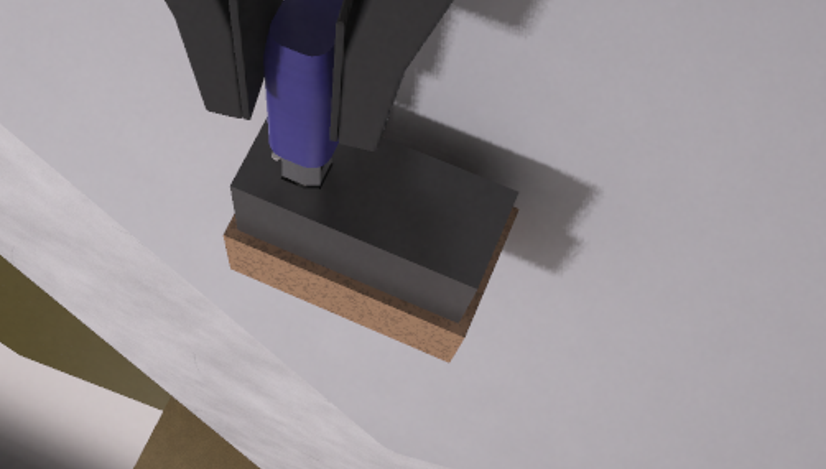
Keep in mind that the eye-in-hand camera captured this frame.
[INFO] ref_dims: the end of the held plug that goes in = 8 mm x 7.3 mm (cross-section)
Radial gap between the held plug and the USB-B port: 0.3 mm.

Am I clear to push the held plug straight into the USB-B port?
Yes. It's lined up and straight, so guide it straight in.
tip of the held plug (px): (308, 166)
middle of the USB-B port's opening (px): (308, 168)
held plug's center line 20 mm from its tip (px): (309, 105)
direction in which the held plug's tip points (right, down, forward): [-0.01, 0.27, 0.96]
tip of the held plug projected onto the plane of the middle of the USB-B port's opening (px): (308, 168)
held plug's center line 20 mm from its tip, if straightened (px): (309, 105)
